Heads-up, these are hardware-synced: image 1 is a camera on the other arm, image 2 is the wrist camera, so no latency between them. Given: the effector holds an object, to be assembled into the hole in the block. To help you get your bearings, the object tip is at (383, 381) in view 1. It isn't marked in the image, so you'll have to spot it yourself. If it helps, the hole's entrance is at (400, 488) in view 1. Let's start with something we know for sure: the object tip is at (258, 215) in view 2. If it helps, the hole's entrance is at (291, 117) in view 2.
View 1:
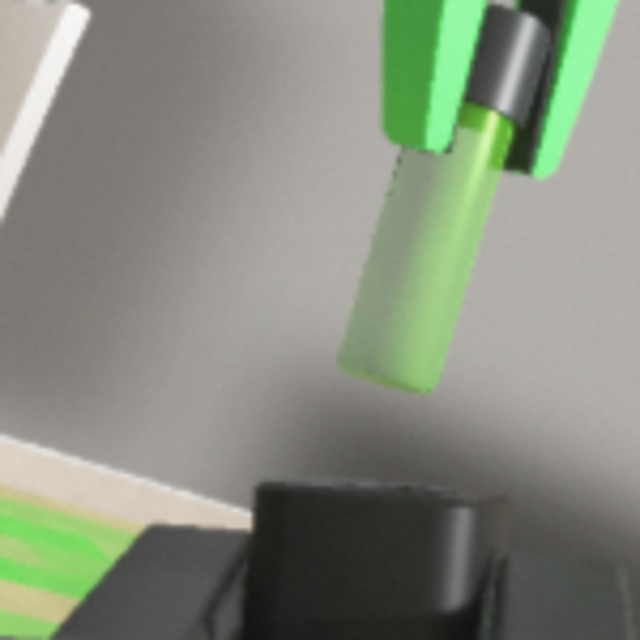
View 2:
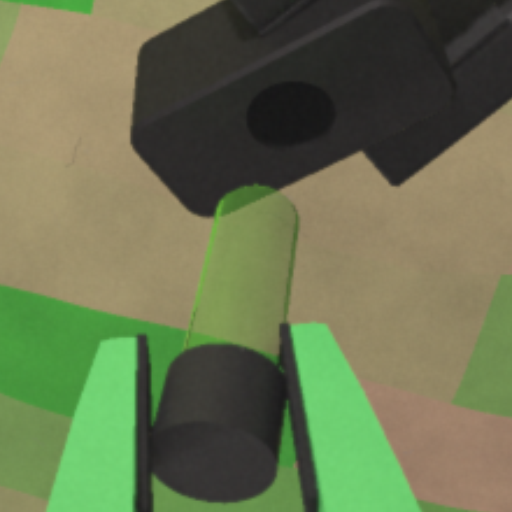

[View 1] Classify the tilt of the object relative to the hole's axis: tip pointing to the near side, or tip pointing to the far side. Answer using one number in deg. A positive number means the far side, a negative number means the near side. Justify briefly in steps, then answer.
If it were straight, the object would be seen about 92° from end-on
It's seen about 94° from end-on
Its back end leans 94 - 92 = 2° to the far side, so its tip points to the near side
=> -2
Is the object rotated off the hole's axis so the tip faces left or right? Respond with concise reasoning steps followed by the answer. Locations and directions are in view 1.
Tip at (383, 381)
30 mm back along its center line: (459, 128)
If it were straight, that would be at (412, 117)
The difference has a component of 48.5 px right
At about 9.07 px/mm, that's 48.5 / 9.07 = 5.3 mm
Its back end leans asin(5.3 / 30) = 10° that way, so its tip points left
=> Left
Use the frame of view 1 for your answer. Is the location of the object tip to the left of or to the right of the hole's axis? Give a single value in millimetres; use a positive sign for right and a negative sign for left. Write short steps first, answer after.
Tip at (383, 381), hole at (400, 488)
Gap along the axis ≈ 11.3 mm
Pushed straight in, it lands at (373, 483)
Its miss has a component of 27.4 px left
Scale that way ≈ 9.29 px/mm
Offset = 27.4 / 9.29 = 2.9 mm
=> -2.9
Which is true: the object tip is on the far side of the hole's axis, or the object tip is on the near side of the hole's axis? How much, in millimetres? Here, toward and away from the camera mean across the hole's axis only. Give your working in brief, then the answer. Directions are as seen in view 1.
View 1: tip at (383, 381), hole at (400, 488)
View 2: tip at (258, 215), hole at (291, 117)
Let g be the gap along the axis, d the offset away from view 1's camera, and s the offset to the right in view 1
s ≈ -2.9 mm
In view 1 it looks 11.5 mm out along the axis: 1.0 g + 0.03 d = 11.5
In view 2 it looks -5.8 mm across the axis (right is positive): -0.83 d - 0.55 s = -5.8
Solving: g = 11.2 mm, d = 8.9 mm
=> 8.9 mm to the far side
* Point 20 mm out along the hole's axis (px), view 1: (420, 299)
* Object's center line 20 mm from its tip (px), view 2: (239, 315)
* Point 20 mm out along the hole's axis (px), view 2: (301, 216)
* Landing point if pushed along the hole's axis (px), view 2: (255, 161)
